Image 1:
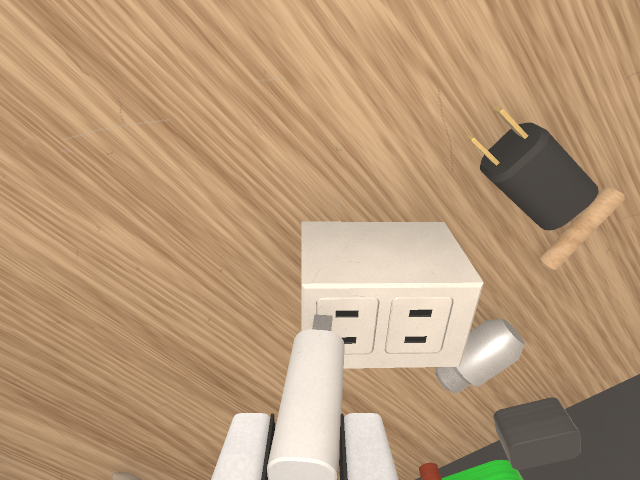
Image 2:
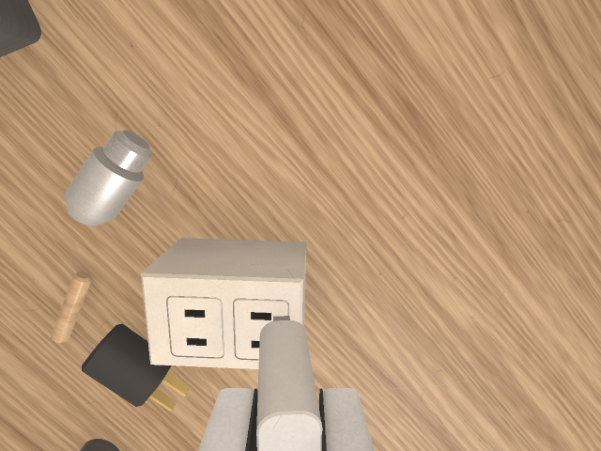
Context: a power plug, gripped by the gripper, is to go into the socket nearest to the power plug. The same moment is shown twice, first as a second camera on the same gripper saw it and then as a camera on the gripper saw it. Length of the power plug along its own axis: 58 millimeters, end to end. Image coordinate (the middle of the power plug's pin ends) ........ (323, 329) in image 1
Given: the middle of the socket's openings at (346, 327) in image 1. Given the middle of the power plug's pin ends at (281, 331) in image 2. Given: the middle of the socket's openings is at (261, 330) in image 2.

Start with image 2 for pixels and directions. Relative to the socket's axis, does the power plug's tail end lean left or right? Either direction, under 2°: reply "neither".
Right

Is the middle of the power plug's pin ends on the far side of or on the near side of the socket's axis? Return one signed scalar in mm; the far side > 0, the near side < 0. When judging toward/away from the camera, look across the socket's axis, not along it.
-1.9

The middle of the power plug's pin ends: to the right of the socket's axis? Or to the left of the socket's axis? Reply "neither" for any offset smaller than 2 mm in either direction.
Right

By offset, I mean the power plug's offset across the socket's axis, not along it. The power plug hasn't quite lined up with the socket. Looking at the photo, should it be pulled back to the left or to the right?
It should be pulled back to the left.

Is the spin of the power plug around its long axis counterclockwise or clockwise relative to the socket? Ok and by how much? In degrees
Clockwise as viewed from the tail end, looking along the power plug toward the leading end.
1° counterclockwise

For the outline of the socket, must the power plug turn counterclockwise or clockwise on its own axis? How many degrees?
1° clockwise
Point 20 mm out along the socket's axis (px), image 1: (351, 371)
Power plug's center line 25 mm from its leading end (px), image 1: (316, 385)
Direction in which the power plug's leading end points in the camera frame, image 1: [0.09, -0.49, 0.87]
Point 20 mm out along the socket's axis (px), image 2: (252, 362)
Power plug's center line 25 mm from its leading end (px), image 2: (284, 373)
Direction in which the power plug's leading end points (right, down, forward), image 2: [-0.09, -0.29, 0.95]
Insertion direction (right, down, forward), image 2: [0.04, -0.28, 0.96]
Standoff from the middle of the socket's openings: 0.6 mm
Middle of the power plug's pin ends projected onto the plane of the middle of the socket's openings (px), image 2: (281, 330)
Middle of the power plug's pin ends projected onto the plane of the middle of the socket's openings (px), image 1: (323, 328)

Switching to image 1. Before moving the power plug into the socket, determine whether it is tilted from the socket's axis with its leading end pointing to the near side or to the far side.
Far side

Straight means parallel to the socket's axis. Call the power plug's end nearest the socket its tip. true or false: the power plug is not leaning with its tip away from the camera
false
